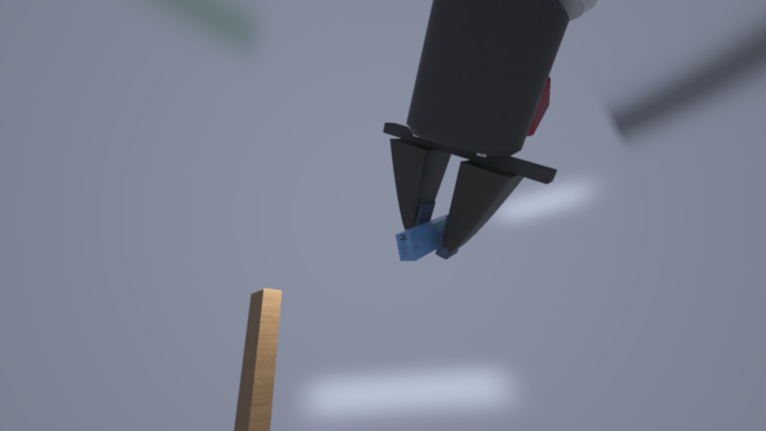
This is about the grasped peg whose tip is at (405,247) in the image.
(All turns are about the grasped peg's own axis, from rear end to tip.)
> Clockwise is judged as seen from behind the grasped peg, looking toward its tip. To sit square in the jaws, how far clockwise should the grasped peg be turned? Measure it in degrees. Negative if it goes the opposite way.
-28
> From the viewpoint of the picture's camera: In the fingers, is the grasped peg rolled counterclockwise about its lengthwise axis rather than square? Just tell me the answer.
yes
